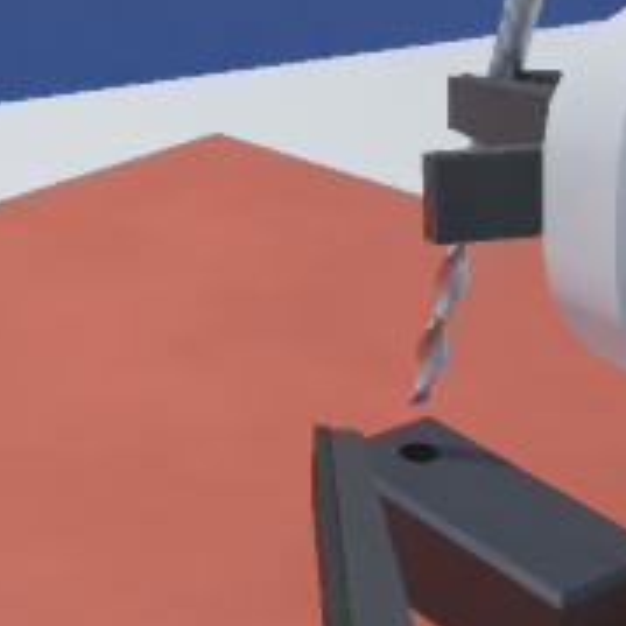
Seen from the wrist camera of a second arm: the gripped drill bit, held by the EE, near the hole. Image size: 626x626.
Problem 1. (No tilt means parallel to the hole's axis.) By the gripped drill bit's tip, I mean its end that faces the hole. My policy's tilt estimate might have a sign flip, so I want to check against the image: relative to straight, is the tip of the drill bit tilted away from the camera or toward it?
The tip is tilted toward the camera.

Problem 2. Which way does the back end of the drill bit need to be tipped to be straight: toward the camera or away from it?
The back end needs to be tipped toward the camera.

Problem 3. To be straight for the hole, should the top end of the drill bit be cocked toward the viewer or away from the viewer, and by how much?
Toward the viewer, 3°

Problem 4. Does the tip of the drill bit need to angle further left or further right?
Further right

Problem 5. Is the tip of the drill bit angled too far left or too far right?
Too far left

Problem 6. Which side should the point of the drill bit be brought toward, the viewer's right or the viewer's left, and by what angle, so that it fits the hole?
The viewer's right, 11°

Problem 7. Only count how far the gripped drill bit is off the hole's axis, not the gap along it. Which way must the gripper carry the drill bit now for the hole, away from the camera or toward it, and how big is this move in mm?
Toward the camera, 2.5 mm.

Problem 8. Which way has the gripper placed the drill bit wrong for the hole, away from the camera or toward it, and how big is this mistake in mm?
Away from the camera, 2.5 mm.

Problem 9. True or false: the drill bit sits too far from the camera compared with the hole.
True
